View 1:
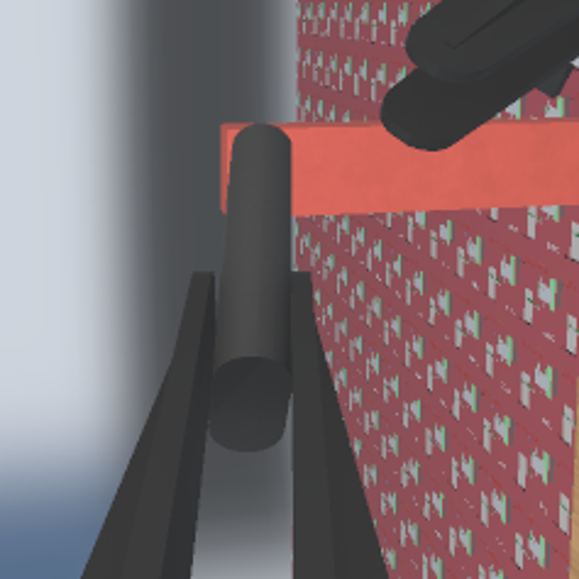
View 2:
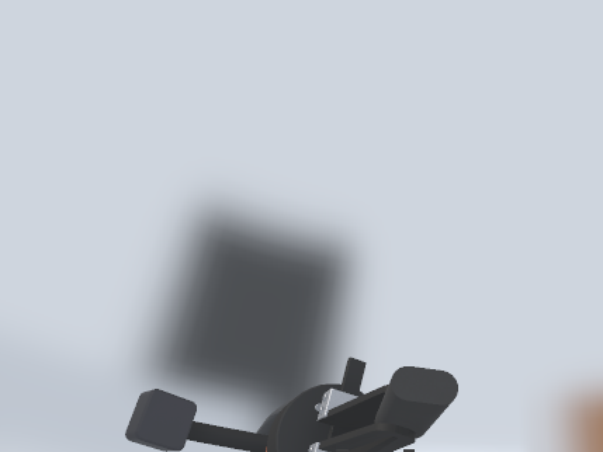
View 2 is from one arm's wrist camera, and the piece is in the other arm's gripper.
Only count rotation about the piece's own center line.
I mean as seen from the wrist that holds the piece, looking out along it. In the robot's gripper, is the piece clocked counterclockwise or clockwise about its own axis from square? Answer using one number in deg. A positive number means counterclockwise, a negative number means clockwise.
-6.4
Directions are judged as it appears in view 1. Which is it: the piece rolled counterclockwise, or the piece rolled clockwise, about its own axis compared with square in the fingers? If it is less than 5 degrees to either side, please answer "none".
clockwise
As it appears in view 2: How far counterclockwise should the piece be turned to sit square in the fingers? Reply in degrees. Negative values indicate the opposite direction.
-6.4
